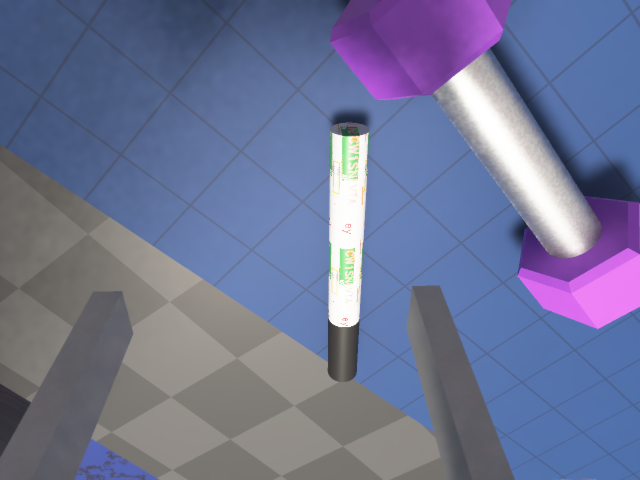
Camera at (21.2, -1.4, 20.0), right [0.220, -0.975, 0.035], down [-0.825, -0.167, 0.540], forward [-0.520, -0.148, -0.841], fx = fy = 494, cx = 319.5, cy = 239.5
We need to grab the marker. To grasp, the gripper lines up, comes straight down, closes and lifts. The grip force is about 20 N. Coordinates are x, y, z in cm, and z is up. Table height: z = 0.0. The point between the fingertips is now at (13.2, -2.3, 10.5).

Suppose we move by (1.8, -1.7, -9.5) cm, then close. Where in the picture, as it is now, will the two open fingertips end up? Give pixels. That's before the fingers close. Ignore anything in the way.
(244, 123) and (418, 122)

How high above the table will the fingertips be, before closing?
1.0 cm

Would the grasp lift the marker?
No.

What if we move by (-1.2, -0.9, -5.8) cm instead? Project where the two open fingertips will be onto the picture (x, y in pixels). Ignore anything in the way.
(201, 234) and (392, 231)

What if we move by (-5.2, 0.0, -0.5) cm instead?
(130, 427) and (353, 421)

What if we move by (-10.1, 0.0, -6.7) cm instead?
(166, 378) and (314, 374)

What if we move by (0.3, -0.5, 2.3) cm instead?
(123, 375) and (457, 367)
